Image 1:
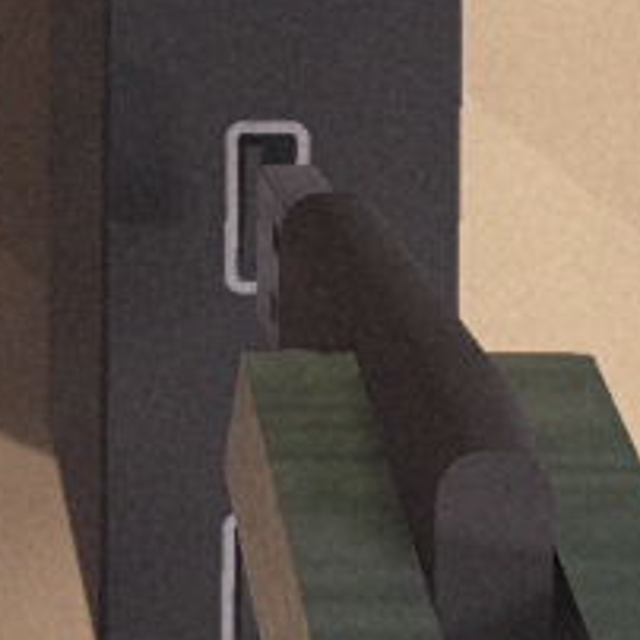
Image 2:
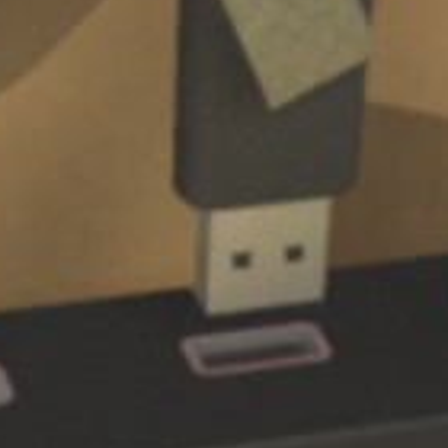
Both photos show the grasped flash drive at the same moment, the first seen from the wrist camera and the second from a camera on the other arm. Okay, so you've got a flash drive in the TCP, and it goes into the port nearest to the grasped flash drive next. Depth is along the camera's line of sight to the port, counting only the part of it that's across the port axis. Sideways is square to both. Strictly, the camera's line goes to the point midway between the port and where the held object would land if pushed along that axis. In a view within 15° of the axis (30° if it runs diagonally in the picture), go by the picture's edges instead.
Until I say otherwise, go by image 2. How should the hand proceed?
It's lined up and straight, so push it straight in.
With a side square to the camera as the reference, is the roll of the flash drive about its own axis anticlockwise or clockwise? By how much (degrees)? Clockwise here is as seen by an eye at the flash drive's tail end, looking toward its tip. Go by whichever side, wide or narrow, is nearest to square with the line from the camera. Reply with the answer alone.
anticlockwise, 19 degrees
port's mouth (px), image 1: (266, 207)
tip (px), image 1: (285, 240)
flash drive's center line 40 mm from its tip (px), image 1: (476, 559)
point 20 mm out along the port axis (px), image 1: (337, 324)
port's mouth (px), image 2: (256, 349)
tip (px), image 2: (258, 296)
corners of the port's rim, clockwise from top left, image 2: (190, 344), (307, 328), (322, 354), (203, 370)
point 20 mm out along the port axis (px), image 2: (267, 167)
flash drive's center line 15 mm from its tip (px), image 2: (266, 157)
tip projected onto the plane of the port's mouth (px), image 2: (255, 349)
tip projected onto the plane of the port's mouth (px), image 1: (266, 208)
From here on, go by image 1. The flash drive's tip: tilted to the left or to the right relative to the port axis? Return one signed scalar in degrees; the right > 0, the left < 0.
0
